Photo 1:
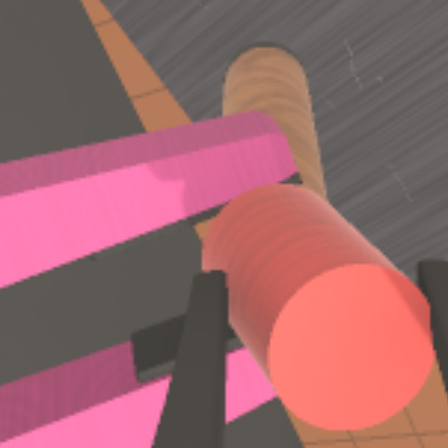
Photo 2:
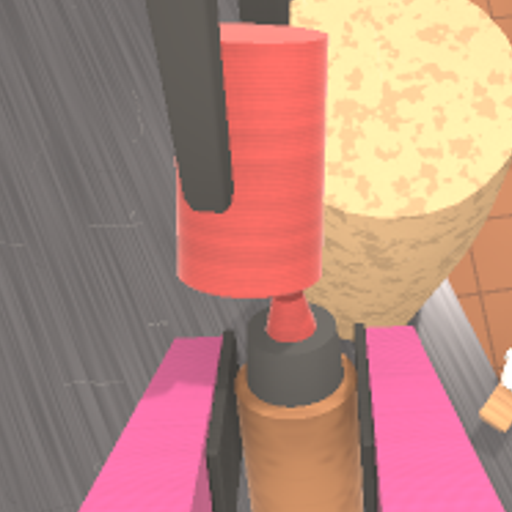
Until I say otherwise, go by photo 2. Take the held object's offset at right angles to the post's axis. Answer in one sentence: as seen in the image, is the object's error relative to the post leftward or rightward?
Its error is leftward.

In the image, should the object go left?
No

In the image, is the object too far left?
Yes

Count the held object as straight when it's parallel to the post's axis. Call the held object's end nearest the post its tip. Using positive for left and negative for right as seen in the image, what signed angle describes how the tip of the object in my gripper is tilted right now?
6°

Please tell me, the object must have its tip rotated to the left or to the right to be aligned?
To the right.

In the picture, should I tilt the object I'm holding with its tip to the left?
No

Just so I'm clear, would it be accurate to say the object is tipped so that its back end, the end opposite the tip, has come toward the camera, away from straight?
No

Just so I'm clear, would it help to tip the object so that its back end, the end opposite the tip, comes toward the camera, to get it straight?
Yes

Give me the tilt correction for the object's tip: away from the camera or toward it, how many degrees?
Away from the camera, 14°

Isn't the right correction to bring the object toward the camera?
Yes

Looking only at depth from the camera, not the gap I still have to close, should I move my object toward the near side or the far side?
Toward the near side.
